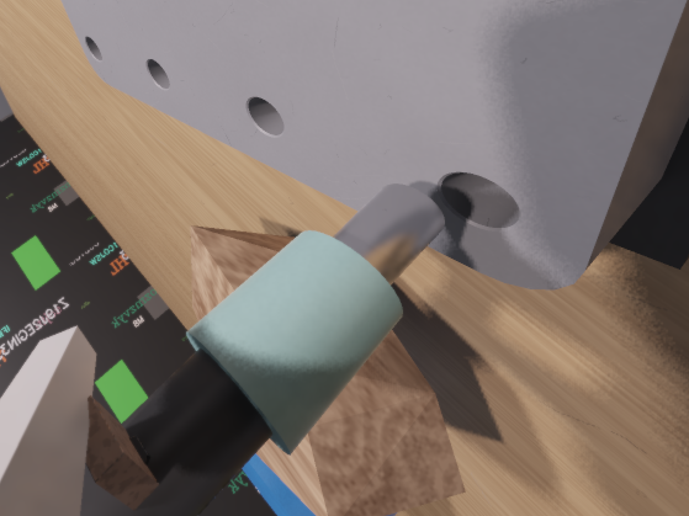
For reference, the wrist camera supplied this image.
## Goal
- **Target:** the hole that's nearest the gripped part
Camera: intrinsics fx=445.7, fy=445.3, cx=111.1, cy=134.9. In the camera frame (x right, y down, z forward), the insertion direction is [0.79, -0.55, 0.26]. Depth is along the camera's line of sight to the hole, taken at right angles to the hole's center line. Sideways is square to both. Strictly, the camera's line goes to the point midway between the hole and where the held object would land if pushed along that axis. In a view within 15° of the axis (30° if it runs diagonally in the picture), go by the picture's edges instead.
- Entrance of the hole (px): (476, 201)
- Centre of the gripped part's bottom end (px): (412, 207)
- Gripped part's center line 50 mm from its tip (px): (155, 469)
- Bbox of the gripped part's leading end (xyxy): [383, 183, 444, 230]
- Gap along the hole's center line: 7.1 mm
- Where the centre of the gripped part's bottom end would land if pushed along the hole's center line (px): (441, 178)
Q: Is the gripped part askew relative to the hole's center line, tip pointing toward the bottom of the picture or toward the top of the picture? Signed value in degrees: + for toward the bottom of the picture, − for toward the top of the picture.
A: -1
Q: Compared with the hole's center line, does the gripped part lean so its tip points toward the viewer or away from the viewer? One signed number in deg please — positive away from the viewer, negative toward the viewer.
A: -2
